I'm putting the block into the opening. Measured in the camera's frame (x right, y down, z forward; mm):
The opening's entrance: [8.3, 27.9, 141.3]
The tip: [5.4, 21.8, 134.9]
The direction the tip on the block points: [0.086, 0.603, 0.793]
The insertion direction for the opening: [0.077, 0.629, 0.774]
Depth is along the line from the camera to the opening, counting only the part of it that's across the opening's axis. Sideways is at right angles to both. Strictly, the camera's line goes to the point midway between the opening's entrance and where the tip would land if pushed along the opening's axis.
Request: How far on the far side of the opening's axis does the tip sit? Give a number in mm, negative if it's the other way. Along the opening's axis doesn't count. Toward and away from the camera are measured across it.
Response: +0.8
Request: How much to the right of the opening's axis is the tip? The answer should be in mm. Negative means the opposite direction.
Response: -2.2
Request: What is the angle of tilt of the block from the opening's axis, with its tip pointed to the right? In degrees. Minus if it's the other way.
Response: +1
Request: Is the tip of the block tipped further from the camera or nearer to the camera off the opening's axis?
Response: further
